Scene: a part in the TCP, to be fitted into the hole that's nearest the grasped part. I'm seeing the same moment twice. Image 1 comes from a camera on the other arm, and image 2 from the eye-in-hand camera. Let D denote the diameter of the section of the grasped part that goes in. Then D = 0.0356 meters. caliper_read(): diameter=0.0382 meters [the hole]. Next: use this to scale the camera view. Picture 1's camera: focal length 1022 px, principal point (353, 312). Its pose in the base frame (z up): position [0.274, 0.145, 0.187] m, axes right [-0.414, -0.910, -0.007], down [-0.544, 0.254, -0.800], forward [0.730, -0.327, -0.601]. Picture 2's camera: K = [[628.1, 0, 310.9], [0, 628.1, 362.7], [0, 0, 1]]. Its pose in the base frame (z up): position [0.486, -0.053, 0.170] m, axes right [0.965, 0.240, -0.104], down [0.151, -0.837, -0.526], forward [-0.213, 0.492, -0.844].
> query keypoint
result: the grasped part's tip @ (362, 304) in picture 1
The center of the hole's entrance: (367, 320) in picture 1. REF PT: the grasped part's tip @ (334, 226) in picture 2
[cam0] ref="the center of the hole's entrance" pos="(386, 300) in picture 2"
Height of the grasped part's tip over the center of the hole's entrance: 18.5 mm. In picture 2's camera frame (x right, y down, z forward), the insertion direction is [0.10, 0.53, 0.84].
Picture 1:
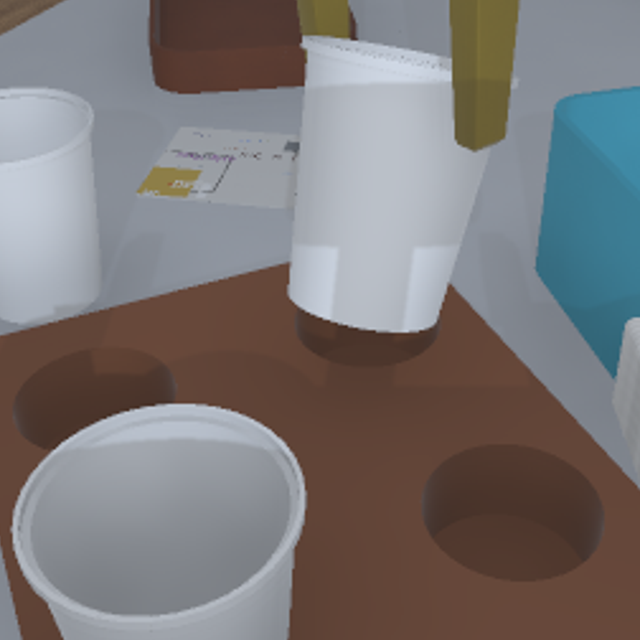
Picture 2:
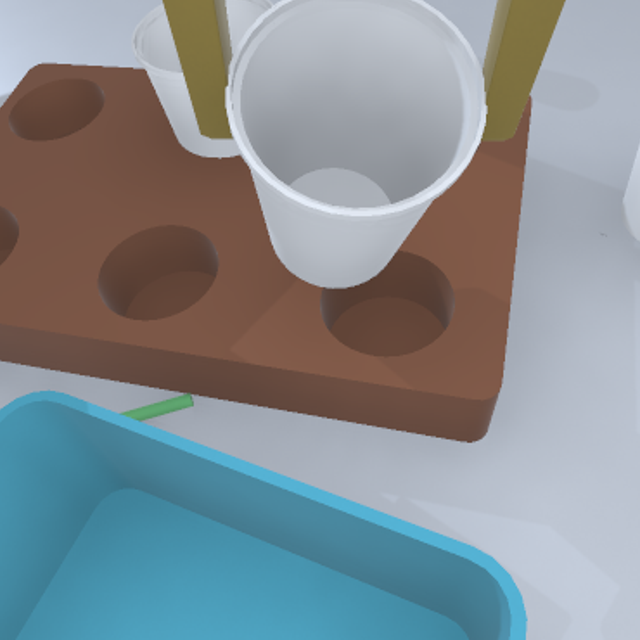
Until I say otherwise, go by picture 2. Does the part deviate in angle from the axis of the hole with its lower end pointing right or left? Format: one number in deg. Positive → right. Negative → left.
-8
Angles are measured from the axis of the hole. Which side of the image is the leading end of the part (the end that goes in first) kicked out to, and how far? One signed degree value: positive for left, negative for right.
8°
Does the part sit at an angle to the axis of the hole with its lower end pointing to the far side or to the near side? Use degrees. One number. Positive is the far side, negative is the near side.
20
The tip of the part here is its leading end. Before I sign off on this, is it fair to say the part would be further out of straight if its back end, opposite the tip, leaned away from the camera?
No
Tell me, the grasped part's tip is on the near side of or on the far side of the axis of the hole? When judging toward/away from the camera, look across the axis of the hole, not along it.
far side
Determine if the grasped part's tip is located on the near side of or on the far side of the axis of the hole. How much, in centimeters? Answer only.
far side, 1.23 cm
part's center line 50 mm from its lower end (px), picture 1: (404, 91)
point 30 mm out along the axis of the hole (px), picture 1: (367, 222)
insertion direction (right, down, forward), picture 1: [0.01, 0.80, 0.60]
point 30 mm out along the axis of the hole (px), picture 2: (386, 225)
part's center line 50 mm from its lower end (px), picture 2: (352, 118)
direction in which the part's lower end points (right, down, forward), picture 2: [-0.04, 0.20, 0.98]
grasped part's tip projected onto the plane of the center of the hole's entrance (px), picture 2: (339, 270)
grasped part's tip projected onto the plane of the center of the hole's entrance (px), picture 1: (362, 364)
